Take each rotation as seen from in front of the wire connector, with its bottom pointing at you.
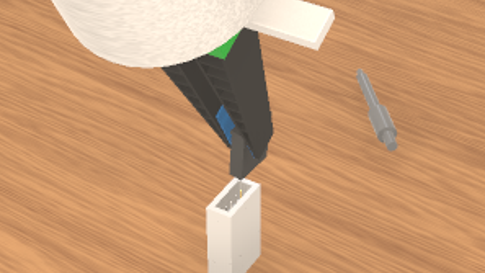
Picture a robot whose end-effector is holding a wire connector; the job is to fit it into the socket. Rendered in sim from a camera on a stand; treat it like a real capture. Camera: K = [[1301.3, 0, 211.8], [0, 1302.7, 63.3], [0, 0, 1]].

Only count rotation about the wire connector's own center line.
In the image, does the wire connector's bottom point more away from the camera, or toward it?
away

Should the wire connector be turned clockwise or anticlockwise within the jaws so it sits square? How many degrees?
5 degrees clockwise
